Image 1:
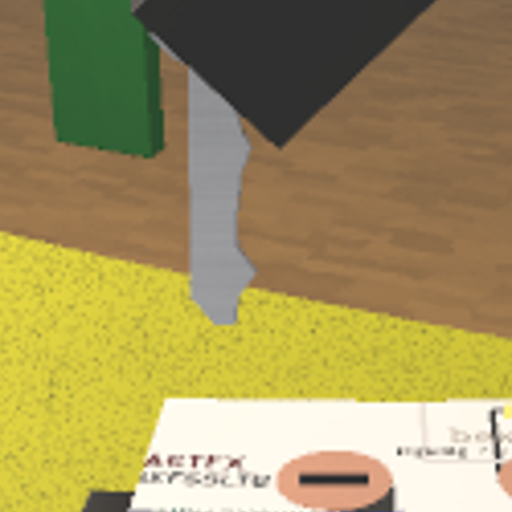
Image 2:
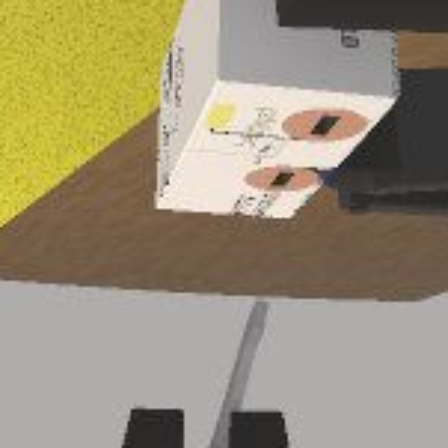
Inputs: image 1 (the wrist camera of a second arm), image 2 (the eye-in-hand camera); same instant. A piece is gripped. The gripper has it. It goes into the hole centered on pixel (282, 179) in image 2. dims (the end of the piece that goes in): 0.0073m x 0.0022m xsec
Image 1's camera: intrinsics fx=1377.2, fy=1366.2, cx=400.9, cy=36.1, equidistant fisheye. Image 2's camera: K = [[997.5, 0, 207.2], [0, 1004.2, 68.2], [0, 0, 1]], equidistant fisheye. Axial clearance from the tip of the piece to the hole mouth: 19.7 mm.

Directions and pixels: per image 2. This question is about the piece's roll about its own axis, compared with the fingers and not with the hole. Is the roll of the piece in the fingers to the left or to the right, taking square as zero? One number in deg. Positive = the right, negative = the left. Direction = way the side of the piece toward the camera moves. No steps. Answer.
12
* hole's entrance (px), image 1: [334, 479]
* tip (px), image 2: [262, 302]
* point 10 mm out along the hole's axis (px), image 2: [282, 233]
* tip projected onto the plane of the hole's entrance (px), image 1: [234, 474]
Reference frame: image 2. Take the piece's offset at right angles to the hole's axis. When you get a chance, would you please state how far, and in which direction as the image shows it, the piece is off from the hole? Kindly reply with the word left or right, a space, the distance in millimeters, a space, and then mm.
left 3.6 mm
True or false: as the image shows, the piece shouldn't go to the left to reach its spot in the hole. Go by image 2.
True
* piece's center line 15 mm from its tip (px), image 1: [224, 186]
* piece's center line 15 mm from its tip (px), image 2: [239, 380]
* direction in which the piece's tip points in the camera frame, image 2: [0.29, -0.84, 0.46]
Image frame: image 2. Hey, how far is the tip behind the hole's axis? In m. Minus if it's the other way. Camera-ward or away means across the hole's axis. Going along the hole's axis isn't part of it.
0.0109
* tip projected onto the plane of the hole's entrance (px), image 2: [262, 199]
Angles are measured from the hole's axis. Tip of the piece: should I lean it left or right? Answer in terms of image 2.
Left.
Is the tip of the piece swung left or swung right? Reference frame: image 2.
It's swung right.
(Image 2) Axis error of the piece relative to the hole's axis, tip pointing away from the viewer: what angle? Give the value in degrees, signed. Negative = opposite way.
4
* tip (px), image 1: [225, 322]
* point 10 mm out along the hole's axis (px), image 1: [332, 404]
